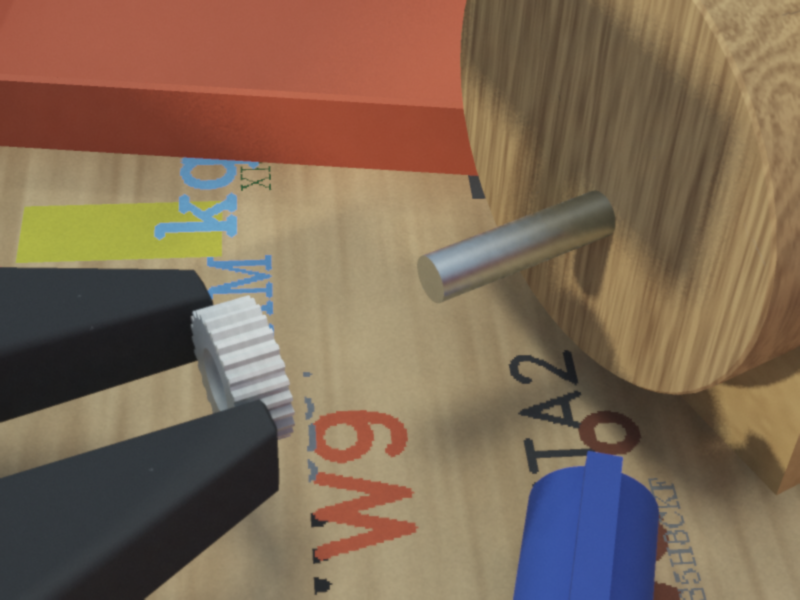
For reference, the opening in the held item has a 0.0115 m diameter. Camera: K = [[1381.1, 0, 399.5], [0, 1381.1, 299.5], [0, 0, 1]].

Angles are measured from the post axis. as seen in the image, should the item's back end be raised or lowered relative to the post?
it should be lowered.
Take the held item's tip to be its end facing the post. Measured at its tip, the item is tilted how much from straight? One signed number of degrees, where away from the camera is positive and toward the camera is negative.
-4°
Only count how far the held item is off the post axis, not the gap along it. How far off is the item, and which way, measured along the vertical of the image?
3.5 mm toward the bottom
